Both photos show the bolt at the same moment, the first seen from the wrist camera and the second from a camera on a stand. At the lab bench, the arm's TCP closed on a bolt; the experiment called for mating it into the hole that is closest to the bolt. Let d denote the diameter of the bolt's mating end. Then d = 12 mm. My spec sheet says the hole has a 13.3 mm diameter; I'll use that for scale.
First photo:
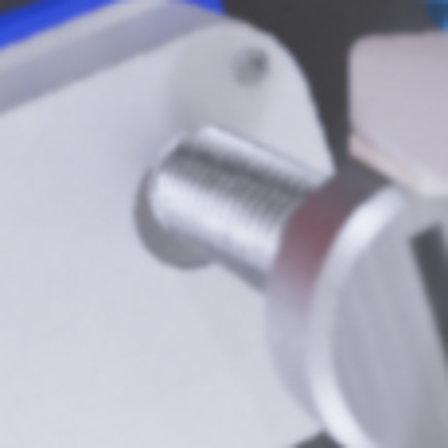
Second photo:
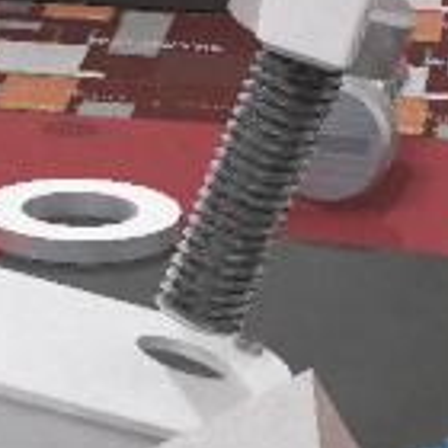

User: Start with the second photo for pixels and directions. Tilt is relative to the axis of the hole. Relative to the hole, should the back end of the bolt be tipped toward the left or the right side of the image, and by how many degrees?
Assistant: Toward the left side, 4 degrees

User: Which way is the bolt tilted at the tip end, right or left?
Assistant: Left

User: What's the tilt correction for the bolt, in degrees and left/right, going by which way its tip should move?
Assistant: 4° right

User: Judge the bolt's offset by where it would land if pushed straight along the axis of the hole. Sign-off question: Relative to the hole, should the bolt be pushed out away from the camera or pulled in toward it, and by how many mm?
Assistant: In toward the camera, 3.6 mm

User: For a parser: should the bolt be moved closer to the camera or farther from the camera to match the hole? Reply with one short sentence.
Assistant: It should be moved closer to the camera.
